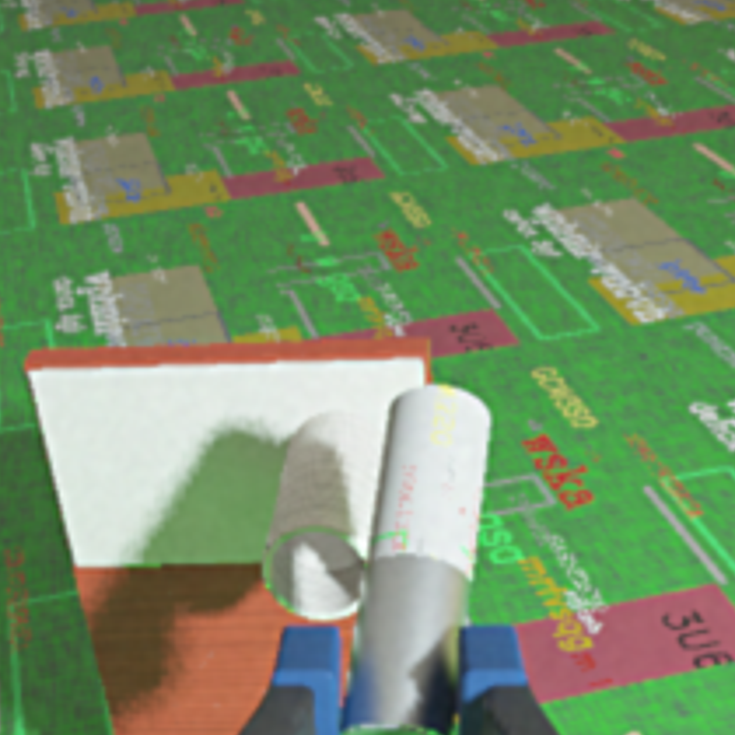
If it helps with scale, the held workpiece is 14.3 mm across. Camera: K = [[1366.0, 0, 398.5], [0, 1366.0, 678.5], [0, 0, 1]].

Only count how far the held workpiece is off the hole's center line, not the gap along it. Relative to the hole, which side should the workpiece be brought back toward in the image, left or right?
Left
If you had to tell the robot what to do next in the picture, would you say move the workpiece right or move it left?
I'd say move it left.
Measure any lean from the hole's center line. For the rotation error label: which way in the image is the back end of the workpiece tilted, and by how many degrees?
Left, 2°
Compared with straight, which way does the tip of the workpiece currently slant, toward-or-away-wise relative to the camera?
Toward the camera
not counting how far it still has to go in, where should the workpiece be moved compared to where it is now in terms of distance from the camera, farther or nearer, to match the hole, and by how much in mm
farther, 37.6 mm
